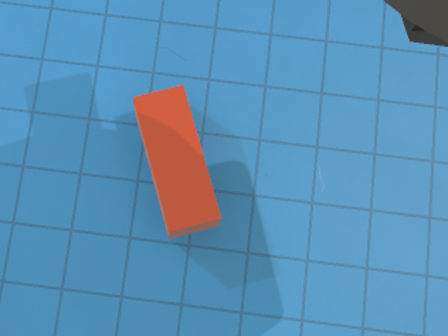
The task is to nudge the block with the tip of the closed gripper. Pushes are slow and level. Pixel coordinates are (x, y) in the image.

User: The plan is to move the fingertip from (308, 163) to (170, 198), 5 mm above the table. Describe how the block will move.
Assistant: It slides, and turns clockwise by about 30° (seen from above).
